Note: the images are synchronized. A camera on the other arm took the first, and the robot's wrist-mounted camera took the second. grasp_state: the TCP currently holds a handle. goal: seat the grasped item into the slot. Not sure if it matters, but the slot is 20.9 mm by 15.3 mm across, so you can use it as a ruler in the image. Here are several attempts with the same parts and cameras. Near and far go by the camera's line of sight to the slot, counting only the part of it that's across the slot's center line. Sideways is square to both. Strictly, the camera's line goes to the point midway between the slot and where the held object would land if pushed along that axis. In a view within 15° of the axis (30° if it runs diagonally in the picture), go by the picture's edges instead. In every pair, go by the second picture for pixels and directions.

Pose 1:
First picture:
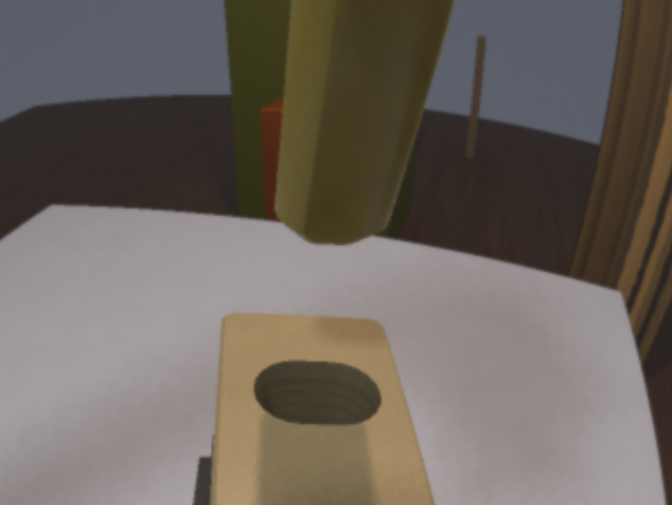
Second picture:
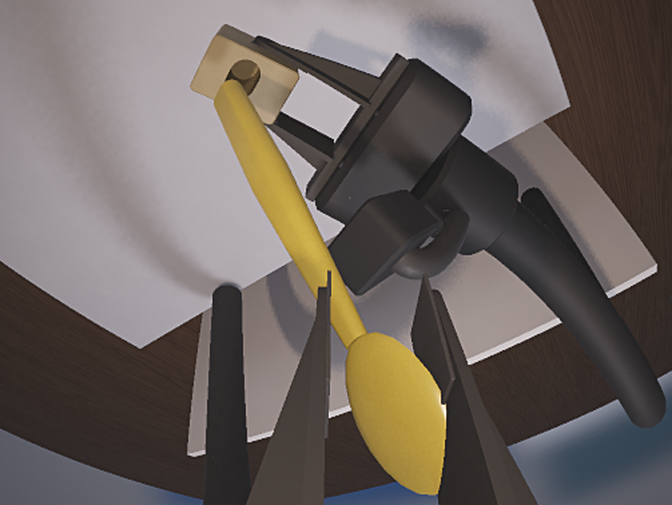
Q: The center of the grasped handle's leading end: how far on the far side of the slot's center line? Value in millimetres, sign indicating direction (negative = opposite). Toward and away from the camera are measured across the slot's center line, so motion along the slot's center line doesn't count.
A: -0.2
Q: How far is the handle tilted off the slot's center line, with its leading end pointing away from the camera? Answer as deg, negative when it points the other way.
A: -5.8
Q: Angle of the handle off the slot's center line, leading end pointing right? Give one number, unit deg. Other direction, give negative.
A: -21.0

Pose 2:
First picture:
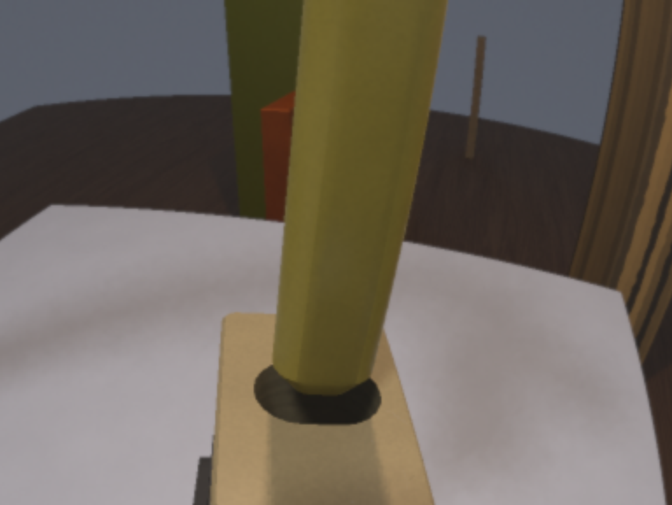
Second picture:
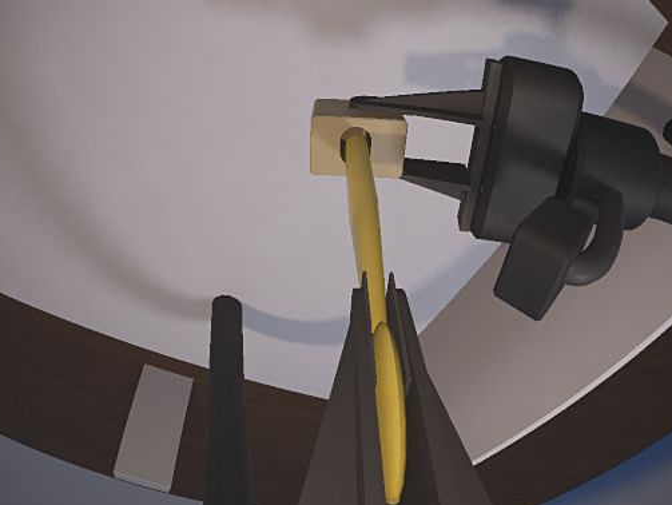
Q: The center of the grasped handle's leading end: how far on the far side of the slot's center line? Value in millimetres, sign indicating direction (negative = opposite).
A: 0.0
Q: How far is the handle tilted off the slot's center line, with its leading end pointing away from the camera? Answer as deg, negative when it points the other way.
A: 0.0
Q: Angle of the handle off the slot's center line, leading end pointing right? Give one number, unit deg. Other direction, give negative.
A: 0.0

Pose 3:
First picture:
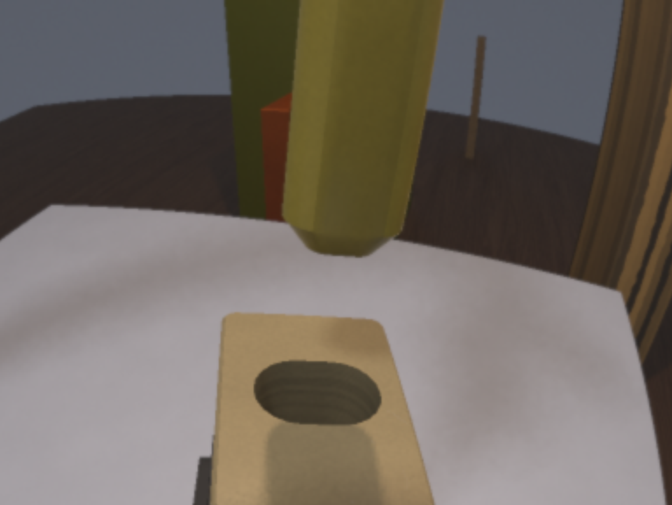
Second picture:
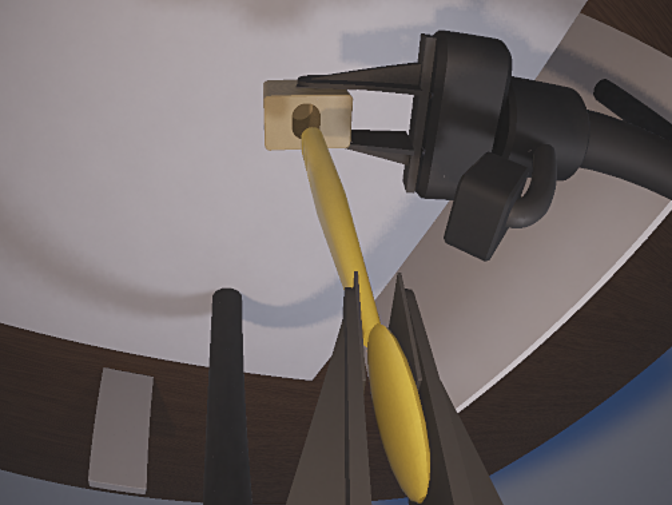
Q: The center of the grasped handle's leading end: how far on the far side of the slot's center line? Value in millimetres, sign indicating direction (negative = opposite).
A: +0.2
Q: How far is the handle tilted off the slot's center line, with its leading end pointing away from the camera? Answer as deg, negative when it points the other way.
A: 0.0
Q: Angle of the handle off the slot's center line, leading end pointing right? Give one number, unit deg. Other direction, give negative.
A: 0.0

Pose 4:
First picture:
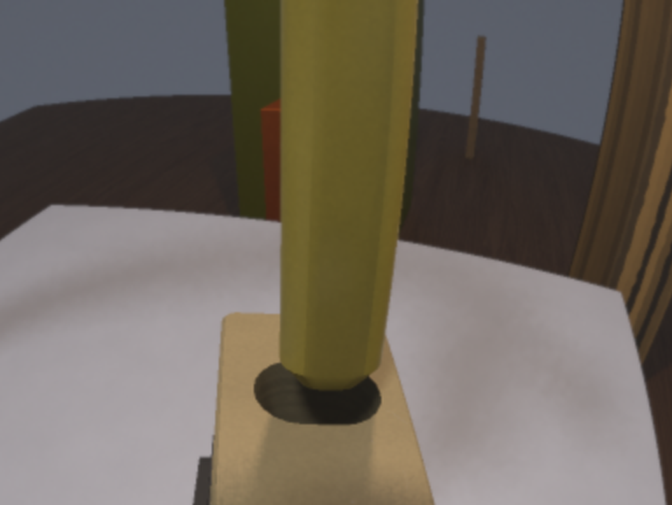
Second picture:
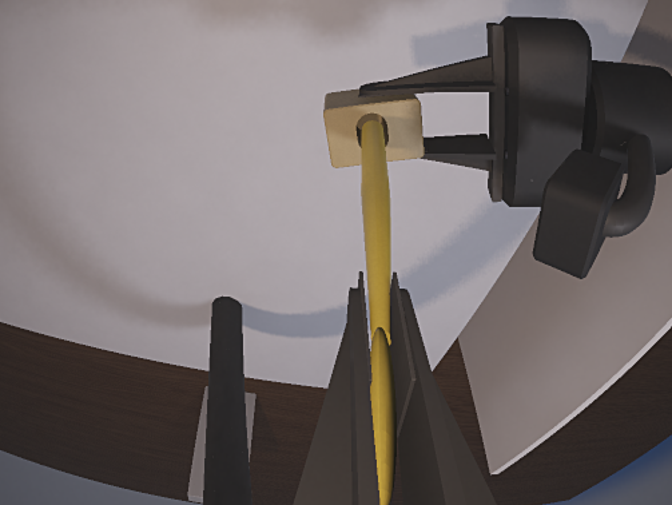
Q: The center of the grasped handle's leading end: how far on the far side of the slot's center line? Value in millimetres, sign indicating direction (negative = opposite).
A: -1.3
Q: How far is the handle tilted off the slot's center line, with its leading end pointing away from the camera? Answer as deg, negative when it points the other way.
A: -3.2
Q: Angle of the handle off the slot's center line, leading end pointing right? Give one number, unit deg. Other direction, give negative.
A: +4.4
